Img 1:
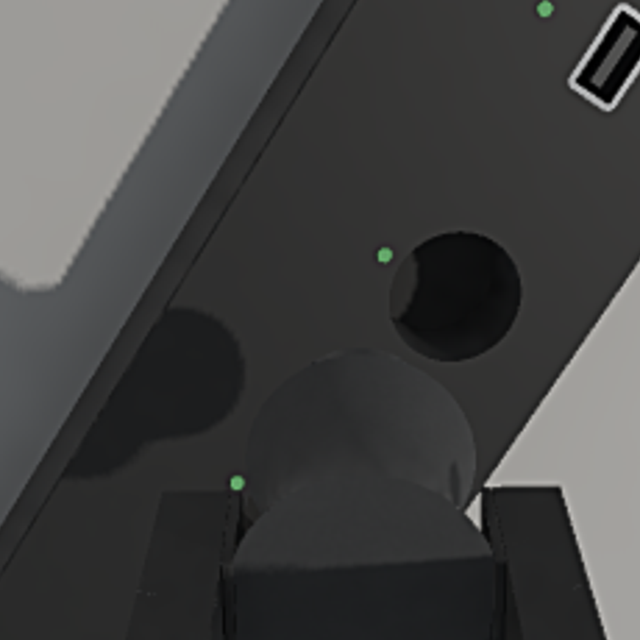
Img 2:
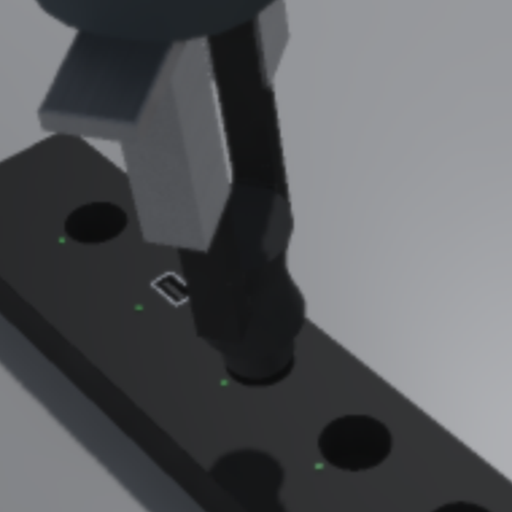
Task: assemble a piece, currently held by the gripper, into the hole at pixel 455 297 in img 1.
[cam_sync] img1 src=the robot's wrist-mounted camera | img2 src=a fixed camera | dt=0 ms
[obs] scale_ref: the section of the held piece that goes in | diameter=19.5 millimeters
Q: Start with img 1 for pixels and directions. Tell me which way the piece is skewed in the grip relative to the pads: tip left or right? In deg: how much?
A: 0°
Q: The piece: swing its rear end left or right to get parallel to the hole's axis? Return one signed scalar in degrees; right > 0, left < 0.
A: +9
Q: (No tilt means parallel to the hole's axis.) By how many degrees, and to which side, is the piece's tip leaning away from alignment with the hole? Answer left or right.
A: 9 degrees, right
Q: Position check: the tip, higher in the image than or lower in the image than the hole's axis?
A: lower
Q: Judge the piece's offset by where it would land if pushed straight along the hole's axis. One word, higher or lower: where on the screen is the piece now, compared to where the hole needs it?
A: lower
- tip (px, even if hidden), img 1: (359, 414)
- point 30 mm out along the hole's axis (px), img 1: (508, 365)
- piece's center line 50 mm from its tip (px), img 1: (363, 595)
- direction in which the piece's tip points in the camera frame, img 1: [-0.01, -0.39, 0.92]
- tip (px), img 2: (258, 349)
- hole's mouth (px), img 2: (259, 361)
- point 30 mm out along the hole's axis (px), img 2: (252, 283)
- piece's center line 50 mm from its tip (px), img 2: (235, 228)
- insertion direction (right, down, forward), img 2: [0.06, 0.78, 0.62]
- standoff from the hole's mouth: 25.3 mm
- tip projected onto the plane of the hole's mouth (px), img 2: (264, 414)
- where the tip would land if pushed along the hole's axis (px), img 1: (329, 352)
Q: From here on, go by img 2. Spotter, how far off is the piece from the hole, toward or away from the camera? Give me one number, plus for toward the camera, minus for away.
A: +20.1 mm
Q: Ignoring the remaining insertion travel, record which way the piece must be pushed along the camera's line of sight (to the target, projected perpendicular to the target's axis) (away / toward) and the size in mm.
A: Away, 20.1 mm
